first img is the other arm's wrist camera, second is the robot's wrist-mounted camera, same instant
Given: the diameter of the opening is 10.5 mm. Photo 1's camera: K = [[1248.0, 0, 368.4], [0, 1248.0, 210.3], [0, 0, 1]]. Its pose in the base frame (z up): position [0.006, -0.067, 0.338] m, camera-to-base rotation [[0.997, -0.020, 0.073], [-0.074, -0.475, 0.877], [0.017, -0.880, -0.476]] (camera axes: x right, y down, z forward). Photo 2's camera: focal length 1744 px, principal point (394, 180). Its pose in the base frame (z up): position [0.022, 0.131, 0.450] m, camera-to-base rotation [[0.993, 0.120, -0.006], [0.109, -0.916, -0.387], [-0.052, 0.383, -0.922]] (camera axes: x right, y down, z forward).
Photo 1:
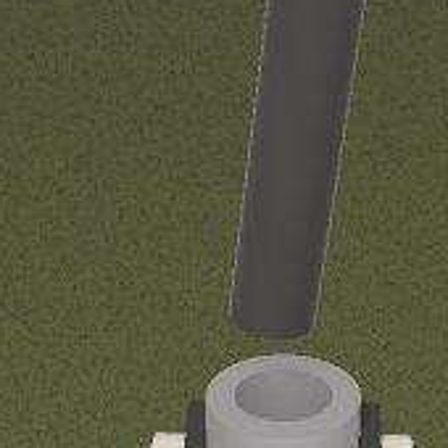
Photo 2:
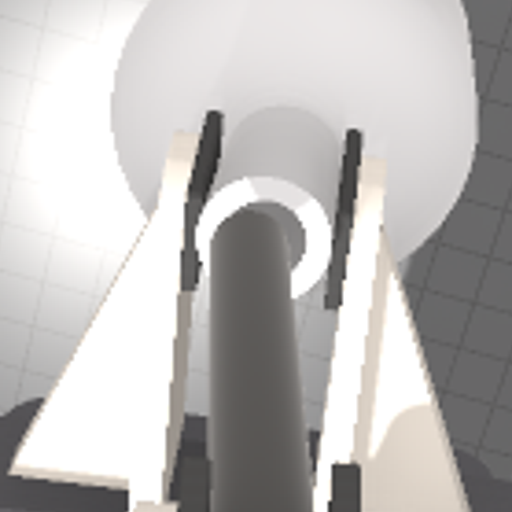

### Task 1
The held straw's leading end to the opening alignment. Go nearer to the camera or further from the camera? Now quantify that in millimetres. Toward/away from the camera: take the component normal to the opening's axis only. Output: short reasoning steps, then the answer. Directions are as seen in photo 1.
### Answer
Photo 1: tip at (272, 316), opening at (283, 394)
Photo 2: tip at (248, 247), opening at (264, 240)
Let g be the gap along the axis, d the offset away from photo 1's camera, and s the offset to the right in photo 1
s ≈ -1.3 mm
In photo 1 it looks 8.0 mm out along the axis: 0.84 g + 0.54 d = 8.0
In photo 2 it looks 1.1 mm out along the axis: 0.36 g - 0.93 d - 0.11 s = 1.1
Solving: g = 8.2 mm, d = 2.1 mm
So: 2.1 mm nearer
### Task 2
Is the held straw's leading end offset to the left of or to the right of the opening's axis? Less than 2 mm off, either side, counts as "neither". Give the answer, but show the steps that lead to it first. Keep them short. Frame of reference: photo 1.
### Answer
Tip at (272, 316), opening at (283, 394)
Gap along the axis ≈ 8.2 mm
Pushed straight in, it lands at (271, 383)
Its miss has a component of 12.1 px to the left
Scale that way ≈ 9.39 px/mm
Offset = 12.1 / 9.39 = 1.3 mm
So: neither
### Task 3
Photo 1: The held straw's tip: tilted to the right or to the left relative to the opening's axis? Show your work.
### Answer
Tip at (272, 316)
30 mm back along its center line: (310, 43)
If it were straight, that would be at (274, 39)
The difference has a component of 35.9 px to the right
At about 10.53 px/mm, that's 35.9 / 10.53 = 3.4 mm
Its tail end leans asin(3.4 / 30) = 7° that way, so its tip points to the left
So: Left
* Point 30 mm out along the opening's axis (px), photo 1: (287, 128)
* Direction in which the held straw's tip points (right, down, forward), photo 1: [-0.15, 0.90, 0.41]
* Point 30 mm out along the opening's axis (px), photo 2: (239, 340)
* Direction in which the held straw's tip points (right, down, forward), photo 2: [-0.10, -0.34, 0.94]
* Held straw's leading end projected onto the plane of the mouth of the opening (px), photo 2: (255, 223)
